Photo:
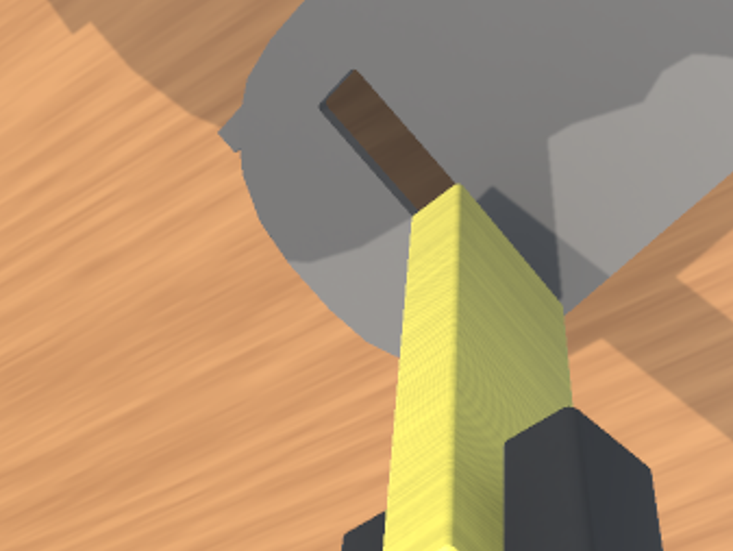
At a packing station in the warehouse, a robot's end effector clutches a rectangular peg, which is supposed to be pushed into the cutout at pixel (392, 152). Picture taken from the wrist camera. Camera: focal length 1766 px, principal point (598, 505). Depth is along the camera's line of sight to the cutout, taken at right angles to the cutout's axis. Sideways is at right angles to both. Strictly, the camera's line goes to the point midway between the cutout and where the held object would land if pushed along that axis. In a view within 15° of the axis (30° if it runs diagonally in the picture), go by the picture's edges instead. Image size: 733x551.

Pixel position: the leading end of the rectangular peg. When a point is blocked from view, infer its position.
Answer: (488, 263)
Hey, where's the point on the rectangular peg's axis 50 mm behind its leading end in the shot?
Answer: (491, 497)
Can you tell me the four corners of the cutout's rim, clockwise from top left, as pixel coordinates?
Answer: (353, 66), (469, 198), (429, 236), (316, 106)
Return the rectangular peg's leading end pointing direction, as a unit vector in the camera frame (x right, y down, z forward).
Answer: [-0.06, -0.51, 0.86]
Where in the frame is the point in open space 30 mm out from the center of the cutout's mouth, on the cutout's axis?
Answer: (251, 239)
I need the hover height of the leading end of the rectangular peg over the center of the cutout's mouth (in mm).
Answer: 4 mm
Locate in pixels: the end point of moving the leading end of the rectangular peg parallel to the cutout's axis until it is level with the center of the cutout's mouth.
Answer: (505, 249)
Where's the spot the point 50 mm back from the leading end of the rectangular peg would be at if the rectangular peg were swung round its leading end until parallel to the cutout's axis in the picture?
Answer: (249, 456)
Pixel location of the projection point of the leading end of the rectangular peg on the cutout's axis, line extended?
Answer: (373, 164)
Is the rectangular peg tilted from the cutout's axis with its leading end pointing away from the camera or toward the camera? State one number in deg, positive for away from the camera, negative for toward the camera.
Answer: 18.2
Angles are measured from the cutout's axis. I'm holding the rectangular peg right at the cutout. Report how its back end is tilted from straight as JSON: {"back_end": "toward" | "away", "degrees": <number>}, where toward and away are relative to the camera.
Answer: {"back_end": "toward", "degrees": 18.2}
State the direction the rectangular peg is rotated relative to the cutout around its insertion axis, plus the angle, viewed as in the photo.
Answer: clockwise, 8.6°
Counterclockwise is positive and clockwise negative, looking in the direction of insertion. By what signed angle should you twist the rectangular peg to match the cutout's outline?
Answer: +8.6°
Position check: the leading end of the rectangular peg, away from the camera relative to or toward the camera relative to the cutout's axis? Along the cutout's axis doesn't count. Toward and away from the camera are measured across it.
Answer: Toward
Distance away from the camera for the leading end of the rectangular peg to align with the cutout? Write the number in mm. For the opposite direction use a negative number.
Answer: 5
